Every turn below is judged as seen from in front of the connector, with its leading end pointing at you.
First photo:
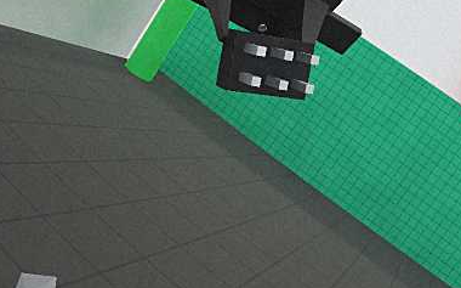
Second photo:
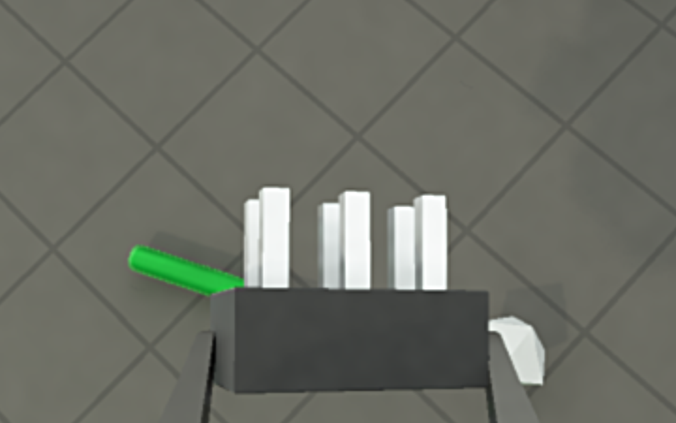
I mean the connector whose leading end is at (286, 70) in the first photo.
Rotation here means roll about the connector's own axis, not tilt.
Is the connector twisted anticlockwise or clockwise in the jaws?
anticlockwise
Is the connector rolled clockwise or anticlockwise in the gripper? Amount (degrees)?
17° anticlockwise
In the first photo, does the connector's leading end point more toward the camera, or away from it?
toward
